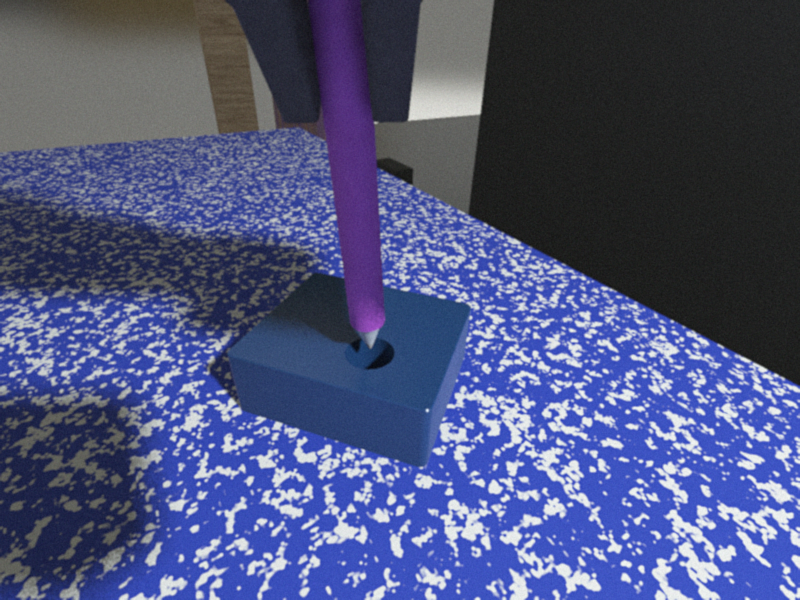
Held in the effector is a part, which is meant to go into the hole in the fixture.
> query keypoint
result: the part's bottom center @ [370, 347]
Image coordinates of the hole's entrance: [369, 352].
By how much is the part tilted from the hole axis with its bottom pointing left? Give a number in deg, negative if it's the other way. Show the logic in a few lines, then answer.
Bottom at [370, 347]
50 mm back along its center line: [358, 226]
If it were straight, that would be at [368, 212]
The difference has a component of 9.1 px left
At about 3.57 px/mm, that's 9.1 / 3.57 = 2.5 mm
Its upper end leans asin(2.5 / 50) = 3° that way, so its bottom points right
Final answer: -3
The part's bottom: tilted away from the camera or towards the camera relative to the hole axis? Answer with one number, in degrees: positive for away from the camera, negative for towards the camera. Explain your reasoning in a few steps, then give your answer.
Bottom at [370, 347]
50 mm back along its center line: [358, 226]
If it were straight, that would be at [368, 212]
The difference has a component of 11.1 px towards the camera
At about 1.36 px/mm, that's 11.1 / 1.36 = 8.2 mm
Its upper end leans asin(8.2 / 50) = 9° that way, so its bottom points away from the camera
Final answer: 9
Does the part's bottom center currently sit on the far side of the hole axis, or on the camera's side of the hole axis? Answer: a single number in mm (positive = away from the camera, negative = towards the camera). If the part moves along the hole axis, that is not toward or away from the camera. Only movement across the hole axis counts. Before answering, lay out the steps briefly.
Bottom at [370, 347], hole at [369, 352]
Gap along the axis ≈ 1.1 mm
Pushed straight in, it lands at [370, 349]
Its miss has a component of 3.0 px away from the camera
Scale that way ≈ 1.82 px/mm
Offset = 3.0 / 1.82 = 1.6 mm
Final answer: 1.6
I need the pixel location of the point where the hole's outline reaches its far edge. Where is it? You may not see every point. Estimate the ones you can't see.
[369, 337]
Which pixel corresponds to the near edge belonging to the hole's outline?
[370, 369]
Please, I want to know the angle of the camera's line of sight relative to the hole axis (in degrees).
50°
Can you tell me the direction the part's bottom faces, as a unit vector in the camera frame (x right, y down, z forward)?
[0.01, 0.74, 0.68]
